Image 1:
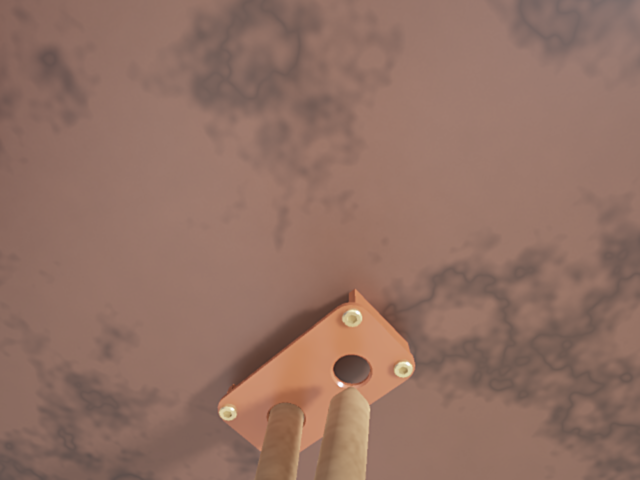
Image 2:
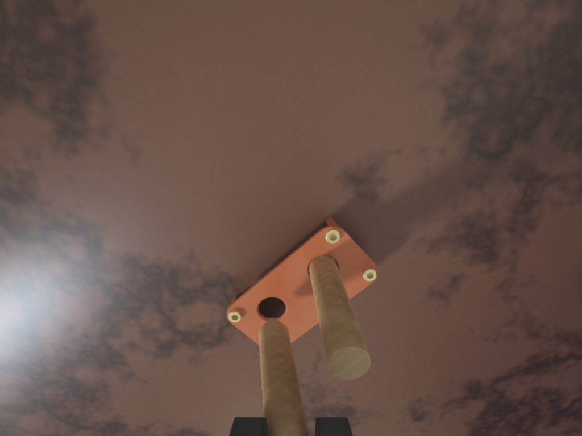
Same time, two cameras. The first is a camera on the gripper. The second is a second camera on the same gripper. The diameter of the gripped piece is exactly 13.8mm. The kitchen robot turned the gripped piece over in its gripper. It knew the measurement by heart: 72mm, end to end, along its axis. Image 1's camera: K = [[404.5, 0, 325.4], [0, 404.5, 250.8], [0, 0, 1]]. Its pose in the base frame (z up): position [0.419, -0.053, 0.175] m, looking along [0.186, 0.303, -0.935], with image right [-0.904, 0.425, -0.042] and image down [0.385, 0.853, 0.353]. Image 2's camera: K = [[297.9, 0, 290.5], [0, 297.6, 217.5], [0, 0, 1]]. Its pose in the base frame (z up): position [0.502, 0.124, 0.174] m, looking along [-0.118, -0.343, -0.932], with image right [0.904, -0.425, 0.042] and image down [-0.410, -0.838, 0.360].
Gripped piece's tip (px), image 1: (351, 392)
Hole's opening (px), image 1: (351, 371)
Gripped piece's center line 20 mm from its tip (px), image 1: (345, 435)
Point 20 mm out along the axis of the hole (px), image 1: (352, 409)
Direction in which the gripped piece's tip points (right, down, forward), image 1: [0.15, -0.34, 0.93]
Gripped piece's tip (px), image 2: (272, 321)
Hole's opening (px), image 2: (272, 309)
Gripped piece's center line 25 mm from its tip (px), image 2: (277, 363)
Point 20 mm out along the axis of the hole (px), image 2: (271, 338)
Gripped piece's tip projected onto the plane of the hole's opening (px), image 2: (272, 308)
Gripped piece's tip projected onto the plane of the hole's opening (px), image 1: (351, 373)

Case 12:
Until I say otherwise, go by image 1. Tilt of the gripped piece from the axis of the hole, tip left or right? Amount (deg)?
6 deg right

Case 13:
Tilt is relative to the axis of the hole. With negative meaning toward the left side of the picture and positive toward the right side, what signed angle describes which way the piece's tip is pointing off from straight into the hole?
+6°
